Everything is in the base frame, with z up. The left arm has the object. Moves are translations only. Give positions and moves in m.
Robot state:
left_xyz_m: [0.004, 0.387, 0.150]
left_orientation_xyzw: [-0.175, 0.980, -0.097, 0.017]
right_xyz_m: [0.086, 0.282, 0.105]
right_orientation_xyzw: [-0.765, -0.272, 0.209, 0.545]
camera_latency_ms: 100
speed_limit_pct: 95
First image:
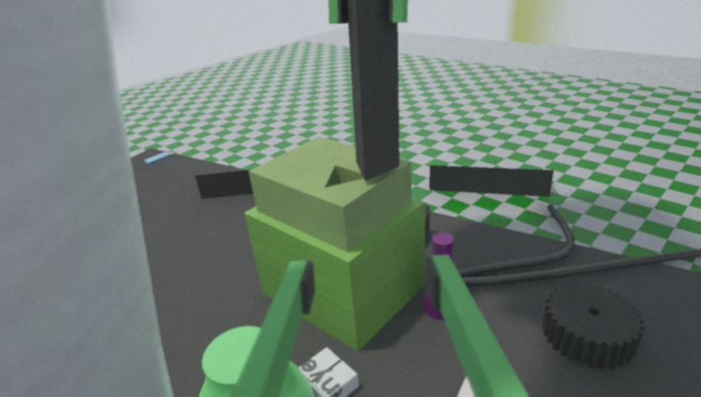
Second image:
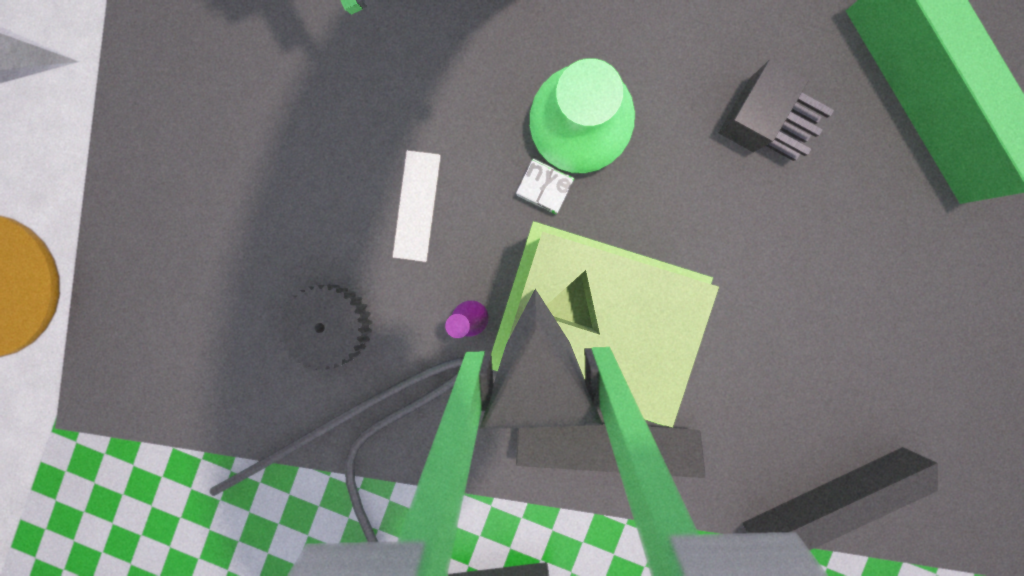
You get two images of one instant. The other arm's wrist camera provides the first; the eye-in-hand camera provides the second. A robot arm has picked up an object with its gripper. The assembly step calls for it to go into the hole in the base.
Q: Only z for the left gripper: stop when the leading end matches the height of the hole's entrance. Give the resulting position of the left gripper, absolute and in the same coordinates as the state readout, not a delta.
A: [0.004, 0.387, 0.148]
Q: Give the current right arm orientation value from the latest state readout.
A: [-0.765, -0.272, 0.209, 0.545]
